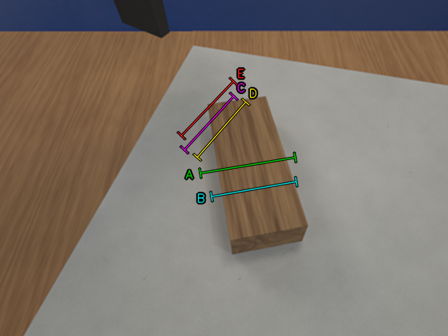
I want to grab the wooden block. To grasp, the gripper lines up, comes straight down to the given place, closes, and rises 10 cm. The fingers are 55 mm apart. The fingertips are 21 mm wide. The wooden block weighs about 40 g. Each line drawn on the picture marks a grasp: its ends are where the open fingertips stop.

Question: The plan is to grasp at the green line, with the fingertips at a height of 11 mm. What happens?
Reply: It's held firmly, and lifts cleanly.
